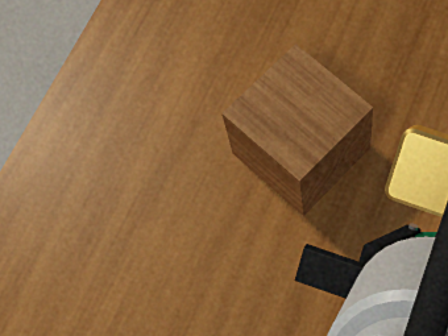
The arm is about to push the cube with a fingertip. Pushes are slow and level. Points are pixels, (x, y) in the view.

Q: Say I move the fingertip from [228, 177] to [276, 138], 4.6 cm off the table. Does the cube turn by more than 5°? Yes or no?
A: No

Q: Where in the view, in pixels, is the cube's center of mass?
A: [299, 131]

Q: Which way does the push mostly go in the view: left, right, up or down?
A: right
